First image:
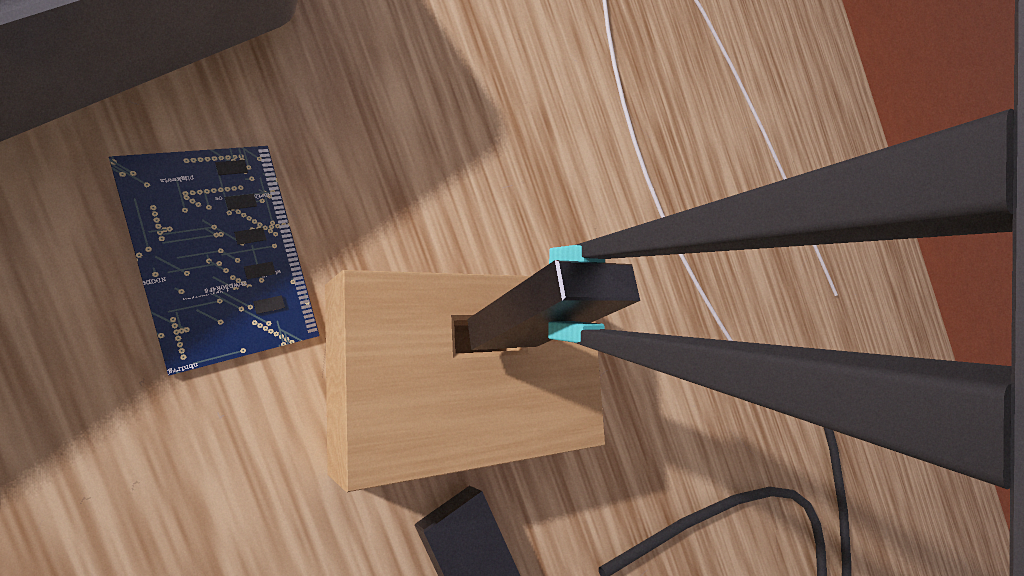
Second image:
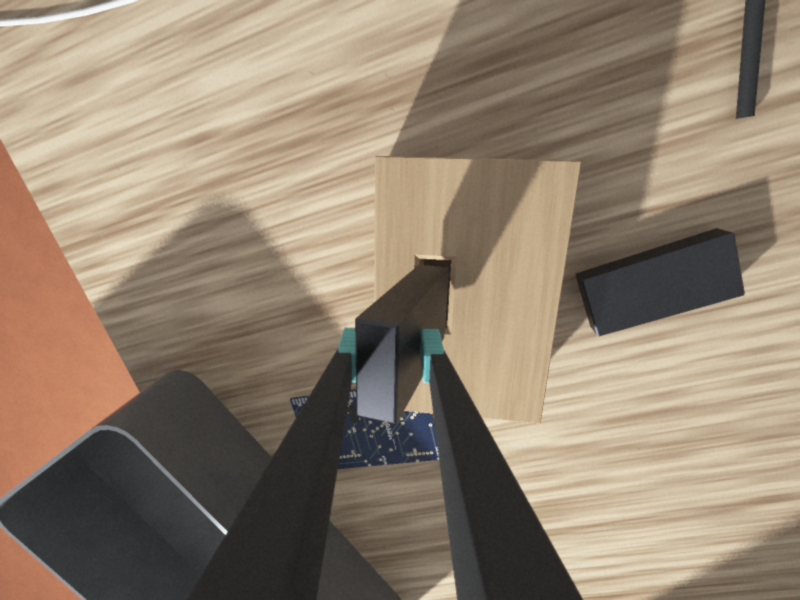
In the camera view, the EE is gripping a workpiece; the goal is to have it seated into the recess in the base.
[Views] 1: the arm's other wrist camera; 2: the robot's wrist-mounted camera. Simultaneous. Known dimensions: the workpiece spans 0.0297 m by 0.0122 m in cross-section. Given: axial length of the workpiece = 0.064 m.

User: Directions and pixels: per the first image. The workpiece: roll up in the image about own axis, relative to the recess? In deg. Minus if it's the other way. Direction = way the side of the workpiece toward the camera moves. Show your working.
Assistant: Across its tip, its midline runs from (500, 320) to (504, 346)
Matched to the recess, that would run from (500, 320) to (504, 346)
So it's rolled about 0°
=> 0
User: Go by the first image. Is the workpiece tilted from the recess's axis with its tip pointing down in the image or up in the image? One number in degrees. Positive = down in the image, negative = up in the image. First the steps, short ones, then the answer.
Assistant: Tip at (502, 333)
50 mm back along its center line: (574, 294)
If it were straight, that would be at (577, 323)
The difference has a component of 28.8 px up in the image
At about 3.15 px/mm, that's 28.8 / 3.15 = 9.1 mm
Its back end leans asin(9.1 / 50) = 10° that way, so its tip points down in the image
=> 10
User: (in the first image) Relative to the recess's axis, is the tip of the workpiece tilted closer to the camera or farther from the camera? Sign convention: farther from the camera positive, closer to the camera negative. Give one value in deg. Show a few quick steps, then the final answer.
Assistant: Tip at (502, 333)
50 mm back along its center line: (574, 294)
If it were straight, that would be at (577, 323)
The difference has a component of 2.3 px farther from the camera
At about 2.52 px/mm, that's 2.3 / 2.52 = 0.9 mm
Its back end leans asin(0.9 / 50) = 1° that way, so its tip points closer to the camera
=> -1
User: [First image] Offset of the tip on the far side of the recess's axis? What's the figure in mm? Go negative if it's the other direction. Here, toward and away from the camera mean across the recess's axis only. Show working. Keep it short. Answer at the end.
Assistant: The first image: tip at (502, 333), recess at (491, 335)
The second image: tip at (432, 301), recess at (433, 295)
Let g be the gap along the axis, d the offset away from the first image's camera, and s the offset downward in the first image
s ≈ 0.0 mm
In the first image it looks 4.5 mm out along the axis: 0.46 g + 0.89 d = 4.5
In the second image it looks 2.3 mm out along the axis: 0.32 g - 0.93 d - 0.19 s = 2.3
Solving: g = 8.7 mm, d = 0.5 mm
=> 0.5
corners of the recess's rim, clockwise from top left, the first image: (455, 319), (522, 318), (524, 349), (457, 353)
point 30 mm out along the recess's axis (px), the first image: (528, 330)
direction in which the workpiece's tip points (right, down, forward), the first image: [-0.49, 0.32, 0.81]
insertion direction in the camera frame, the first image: [-0.50, 0.14, 0.85]
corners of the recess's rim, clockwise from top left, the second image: (419, 259), (451, 261), (447, 330), (416, 328)
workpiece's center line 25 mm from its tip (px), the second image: (415, 322)
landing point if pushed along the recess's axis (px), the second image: (433, 294)
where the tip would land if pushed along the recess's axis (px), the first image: (492, 335)
